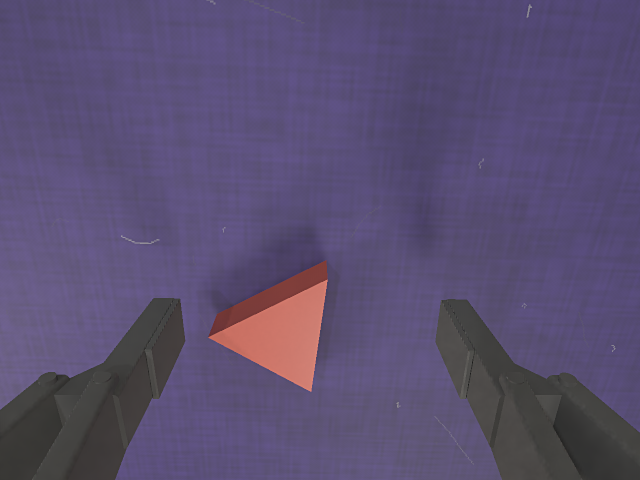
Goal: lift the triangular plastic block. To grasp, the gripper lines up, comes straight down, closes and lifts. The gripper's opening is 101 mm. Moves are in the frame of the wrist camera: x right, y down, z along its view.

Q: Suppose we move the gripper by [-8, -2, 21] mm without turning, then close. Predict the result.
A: It's held firmly, and lifts cleanly.

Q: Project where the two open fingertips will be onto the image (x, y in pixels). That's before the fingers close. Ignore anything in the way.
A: [181, 307] and [407, 308]

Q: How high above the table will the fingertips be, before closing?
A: 8 mm

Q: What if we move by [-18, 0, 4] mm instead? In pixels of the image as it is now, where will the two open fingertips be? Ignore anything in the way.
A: [140, 318] and [390, 319]
